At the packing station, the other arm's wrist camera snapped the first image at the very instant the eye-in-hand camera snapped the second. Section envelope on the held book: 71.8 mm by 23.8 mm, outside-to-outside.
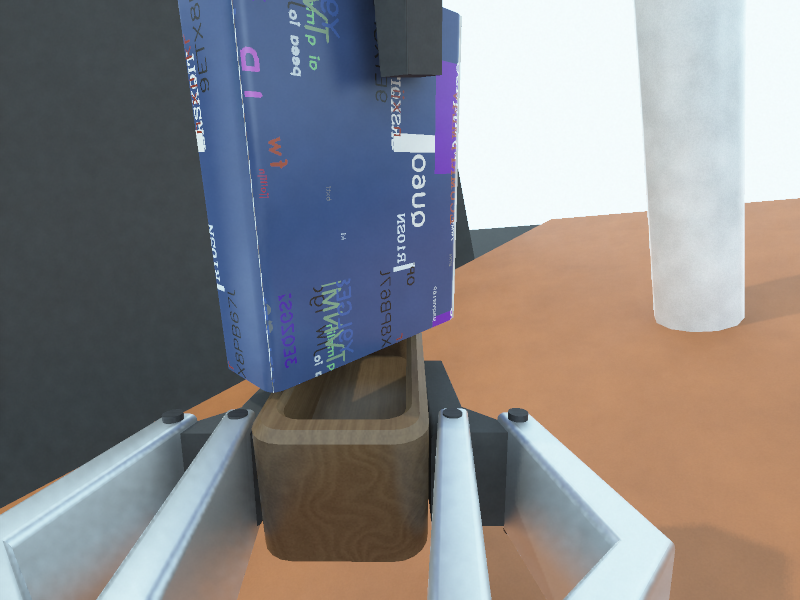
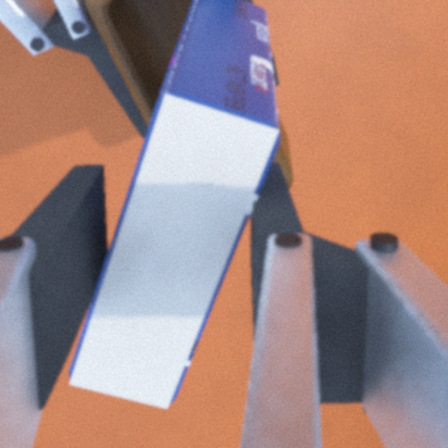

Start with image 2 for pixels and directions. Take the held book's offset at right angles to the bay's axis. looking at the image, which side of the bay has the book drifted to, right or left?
right
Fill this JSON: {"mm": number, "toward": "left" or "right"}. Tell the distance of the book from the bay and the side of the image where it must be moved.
{"mm": 2.7, "toward": "left"}
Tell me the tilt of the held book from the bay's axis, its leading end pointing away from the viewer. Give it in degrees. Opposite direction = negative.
0
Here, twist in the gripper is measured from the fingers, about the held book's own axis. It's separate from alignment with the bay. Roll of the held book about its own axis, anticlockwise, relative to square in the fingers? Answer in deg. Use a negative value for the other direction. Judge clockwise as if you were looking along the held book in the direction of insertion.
-19
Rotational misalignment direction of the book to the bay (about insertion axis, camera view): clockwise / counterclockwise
clockwise
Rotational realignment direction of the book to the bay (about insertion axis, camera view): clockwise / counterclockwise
counterclockwise
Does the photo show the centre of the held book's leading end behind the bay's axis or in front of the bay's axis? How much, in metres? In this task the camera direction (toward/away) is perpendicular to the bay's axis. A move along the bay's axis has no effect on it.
Behind, 0.0010 m
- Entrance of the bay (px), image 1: (359, 347)
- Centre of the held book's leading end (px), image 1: (354, 338)
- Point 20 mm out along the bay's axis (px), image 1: (356, 283)
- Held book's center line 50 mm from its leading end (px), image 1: (347, 167)
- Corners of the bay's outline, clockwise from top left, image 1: (333, 308), (406, 308), (405, 416), (276, 415)
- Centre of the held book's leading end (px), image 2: (199, 98)
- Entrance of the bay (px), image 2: (191, 92)
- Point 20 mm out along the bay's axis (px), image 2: (186, 116)
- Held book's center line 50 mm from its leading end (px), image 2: (185, 169)
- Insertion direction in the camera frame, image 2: [-0.03, -0.36, 0.93]
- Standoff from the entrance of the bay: 0.0018 m
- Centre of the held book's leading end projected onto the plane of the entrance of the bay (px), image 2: (199, 96)
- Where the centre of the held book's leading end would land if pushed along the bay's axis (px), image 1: (354, 344)
